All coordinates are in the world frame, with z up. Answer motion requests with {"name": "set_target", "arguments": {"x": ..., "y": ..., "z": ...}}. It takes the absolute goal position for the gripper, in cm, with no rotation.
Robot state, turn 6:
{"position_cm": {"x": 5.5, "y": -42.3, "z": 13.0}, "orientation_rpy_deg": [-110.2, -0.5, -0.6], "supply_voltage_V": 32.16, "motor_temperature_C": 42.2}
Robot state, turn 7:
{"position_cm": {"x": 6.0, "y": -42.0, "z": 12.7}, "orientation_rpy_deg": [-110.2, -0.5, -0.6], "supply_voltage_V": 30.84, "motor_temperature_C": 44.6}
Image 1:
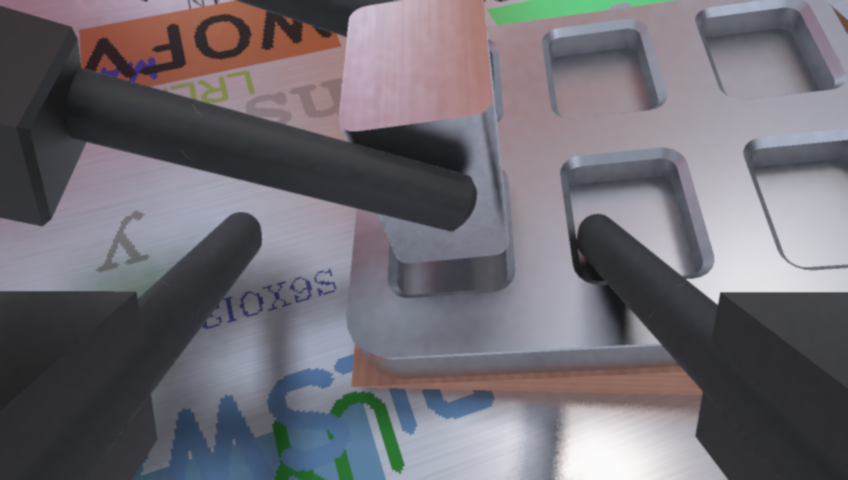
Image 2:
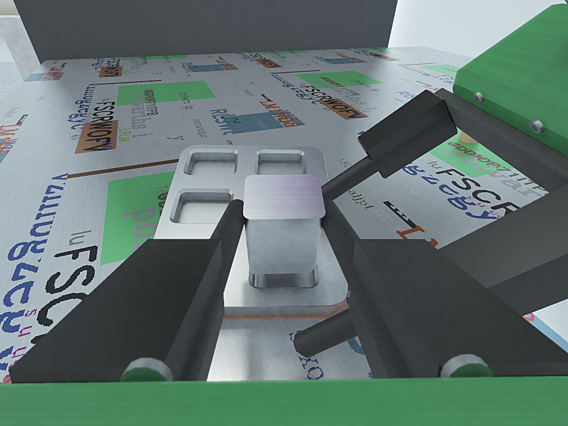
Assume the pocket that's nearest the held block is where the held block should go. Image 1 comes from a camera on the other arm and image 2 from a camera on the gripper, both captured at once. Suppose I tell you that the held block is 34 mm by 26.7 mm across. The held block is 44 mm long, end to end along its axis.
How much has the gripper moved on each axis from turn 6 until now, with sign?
{"x": 0.5, "y": 0.3, "z": -0.3}

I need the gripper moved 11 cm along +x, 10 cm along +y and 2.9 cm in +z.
{"name": "set_target", "arguments": {"x": 17.0, "y": -32.0, "z": 15.6}}
